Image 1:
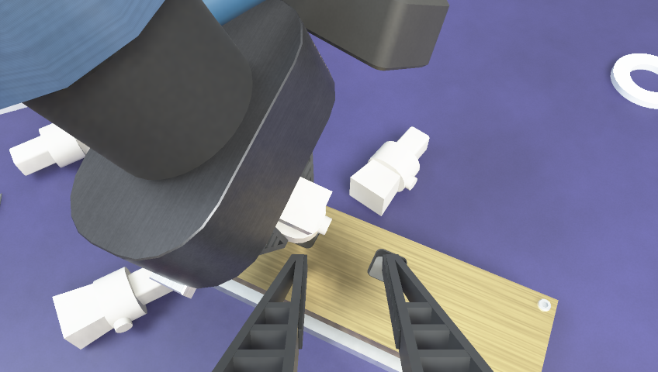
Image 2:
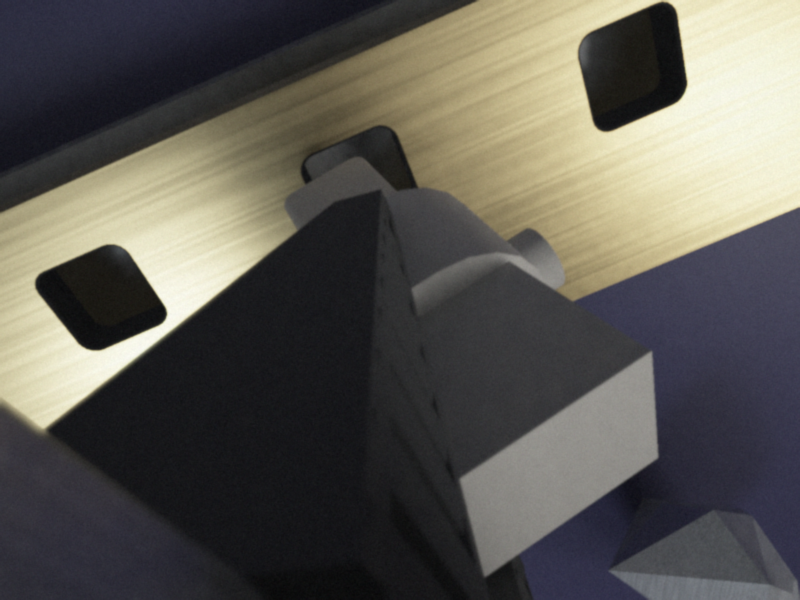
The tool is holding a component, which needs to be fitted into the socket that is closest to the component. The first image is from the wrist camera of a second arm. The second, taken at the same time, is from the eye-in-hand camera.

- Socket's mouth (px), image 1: [303, 231]
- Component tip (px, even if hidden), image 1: [294, 223]
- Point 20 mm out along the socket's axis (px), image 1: [301, 210]
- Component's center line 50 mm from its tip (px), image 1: [296, 201]
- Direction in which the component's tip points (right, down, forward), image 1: [-0.08, 0.24, 0.97]
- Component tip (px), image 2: [337, 209]
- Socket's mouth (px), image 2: [363, 187]
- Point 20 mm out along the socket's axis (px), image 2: [379, 235]
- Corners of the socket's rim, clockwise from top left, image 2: [298, 163], [389, 123], [423, 209], [338, 246]
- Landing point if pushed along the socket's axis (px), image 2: [335, 199]
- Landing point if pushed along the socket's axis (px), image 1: [294, 227]
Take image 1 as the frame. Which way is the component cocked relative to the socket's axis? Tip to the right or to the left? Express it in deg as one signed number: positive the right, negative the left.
-2.4
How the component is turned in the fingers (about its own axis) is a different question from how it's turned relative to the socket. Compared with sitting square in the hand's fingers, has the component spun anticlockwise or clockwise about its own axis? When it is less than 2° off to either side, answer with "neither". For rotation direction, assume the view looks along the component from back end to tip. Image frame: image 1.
neither
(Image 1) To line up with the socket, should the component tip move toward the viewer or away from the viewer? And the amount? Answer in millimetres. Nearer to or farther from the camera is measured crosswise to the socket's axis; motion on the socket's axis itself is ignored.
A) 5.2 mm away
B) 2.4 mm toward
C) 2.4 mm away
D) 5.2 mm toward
B
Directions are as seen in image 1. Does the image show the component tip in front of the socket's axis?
No
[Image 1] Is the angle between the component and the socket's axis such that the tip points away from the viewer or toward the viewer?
Away
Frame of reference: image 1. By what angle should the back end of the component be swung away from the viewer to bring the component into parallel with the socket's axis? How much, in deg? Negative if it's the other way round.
19.6
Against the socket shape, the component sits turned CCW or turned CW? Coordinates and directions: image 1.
CCW
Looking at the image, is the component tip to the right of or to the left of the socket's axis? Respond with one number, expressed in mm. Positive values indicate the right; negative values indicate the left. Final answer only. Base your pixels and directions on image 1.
-4.0
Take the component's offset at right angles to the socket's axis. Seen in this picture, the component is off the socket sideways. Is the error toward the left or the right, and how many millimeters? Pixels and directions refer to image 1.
Toward the left, 4.0 mm
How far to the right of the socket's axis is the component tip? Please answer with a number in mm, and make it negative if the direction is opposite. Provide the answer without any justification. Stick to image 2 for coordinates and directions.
-4.6
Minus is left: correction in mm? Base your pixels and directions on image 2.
4.6 mm
